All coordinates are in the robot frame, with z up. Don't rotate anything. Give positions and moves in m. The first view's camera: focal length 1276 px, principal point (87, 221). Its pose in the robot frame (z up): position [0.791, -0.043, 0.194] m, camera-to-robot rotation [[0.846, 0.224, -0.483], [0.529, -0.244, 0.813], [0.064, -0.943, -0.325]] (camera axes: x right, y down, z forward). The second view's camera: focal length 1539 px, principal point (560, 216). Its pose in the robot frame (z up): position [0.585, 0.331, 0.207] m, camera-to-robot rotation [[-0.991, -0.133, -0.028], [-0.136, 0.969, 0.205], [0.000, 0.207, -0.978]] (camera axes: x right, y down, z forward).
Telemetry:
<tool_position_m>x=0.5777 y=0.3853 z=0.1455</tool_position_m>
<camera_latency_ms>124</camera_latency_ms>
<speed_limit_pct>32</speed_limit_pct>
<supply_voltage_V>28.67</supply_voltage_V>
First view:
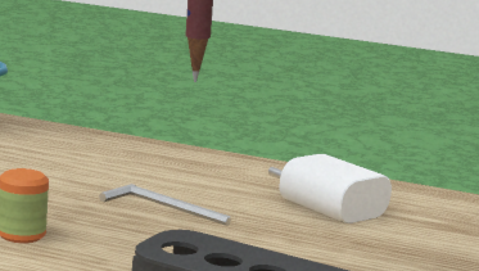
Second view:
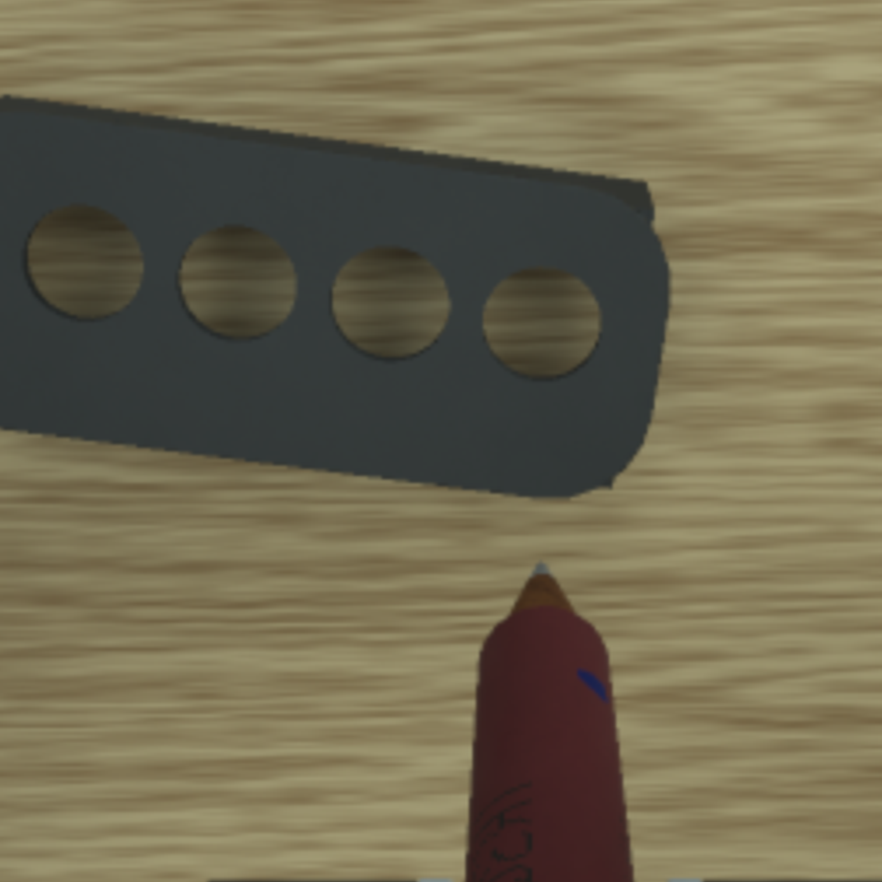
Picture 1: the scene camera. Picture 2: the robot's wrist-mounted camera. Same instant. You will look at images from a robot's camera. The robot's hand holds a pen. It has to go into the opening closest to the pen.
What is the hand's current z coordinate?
0.1455
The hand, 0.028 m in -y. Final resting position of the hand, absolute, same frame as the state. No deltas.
x=0.5777 y=0.3573 z=0.1455
